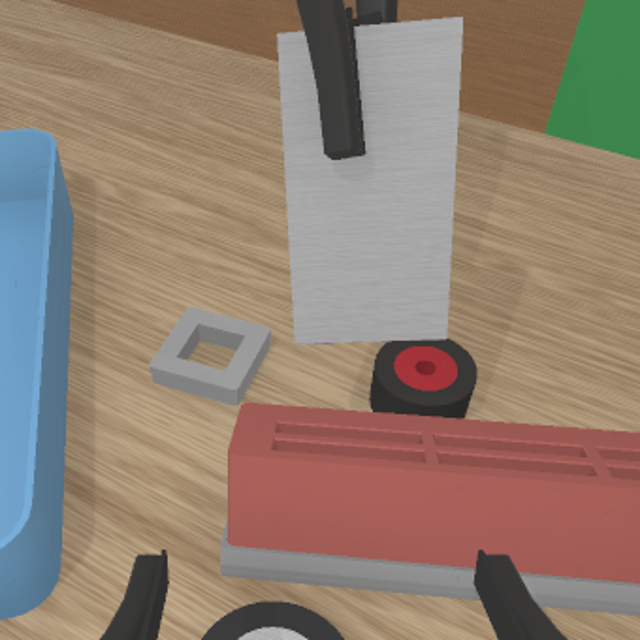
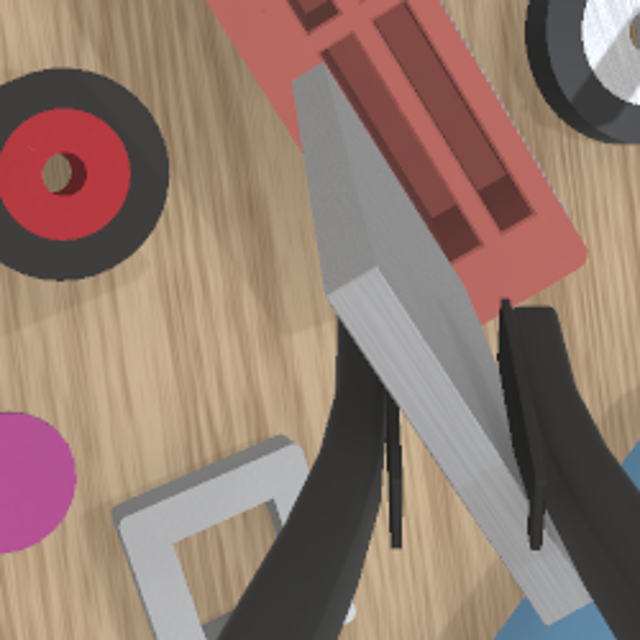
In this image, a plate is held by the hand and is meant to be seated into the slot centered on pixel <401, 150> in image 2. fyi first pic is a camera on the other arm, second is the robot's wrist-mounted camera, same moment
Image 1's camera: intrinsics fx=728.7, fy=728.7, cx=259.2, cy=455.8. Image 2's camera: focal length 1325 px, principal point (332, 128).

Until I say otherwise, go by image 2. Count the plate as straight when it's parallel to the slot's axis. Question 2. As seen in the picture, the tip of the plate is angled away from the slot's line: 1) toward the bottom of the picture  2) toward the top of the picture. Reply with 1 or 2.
2
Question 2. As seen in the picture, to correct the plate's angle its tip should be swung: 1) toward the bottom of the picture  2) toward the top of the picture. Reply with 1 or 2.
1
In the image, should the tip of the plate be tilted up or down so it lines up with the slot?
down
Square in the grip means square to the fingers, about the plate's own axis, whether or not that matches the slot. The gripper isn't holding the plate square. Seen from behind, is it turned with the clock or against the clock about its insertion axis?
It's turned against the clock.
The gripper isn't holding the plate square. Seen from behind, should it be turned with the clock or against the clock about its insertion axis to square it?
It should be turned with the clock.
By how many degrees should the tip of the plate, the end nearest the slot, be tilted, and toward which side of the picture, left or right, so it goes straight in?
3° to the right
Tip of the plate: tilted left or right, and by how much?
Left by 3°
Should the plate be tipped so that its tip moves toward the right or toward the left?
Its tip should move toward the right.
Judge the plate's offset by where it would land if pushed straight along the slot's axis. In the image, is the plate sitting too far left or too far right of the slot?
Left
